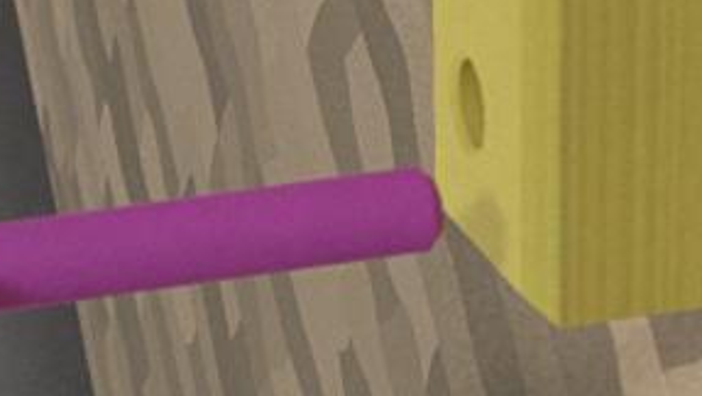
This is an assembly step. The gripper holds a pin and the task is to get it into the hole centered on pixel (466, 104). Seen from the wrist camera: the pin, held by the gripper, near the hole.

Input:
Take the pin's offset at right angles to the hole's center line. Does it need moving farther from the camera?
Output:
Yes.
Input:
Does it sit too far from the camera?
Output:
No.
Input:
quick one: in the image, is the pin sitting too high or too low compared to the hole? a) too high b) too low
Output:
b
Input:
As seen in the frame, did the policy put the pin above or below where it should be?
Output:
Below
